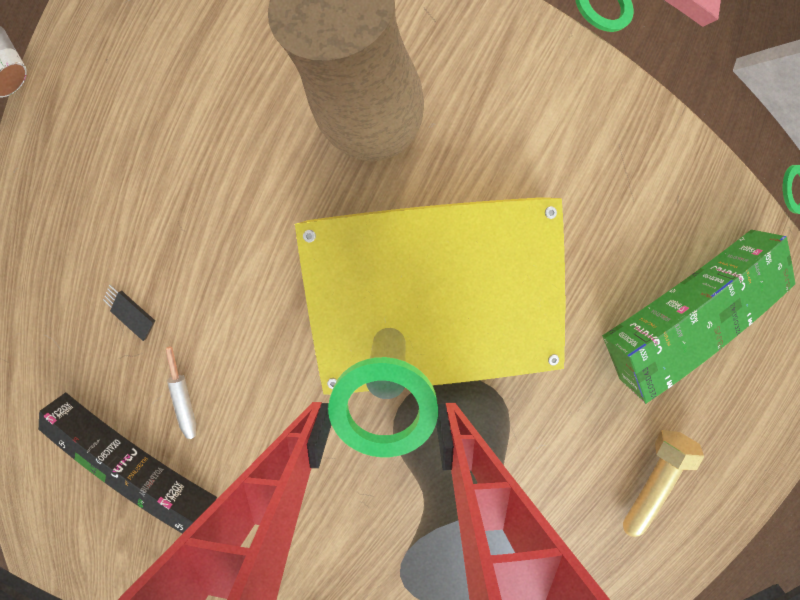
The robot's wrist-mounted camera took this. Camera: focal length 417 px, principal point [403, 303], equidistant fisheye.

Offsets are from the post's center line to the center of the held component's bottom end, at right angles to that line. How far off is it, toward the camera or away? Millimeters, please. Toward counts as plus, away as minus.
+0.6 mm

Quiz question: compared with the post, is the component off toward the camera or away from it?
Toward it
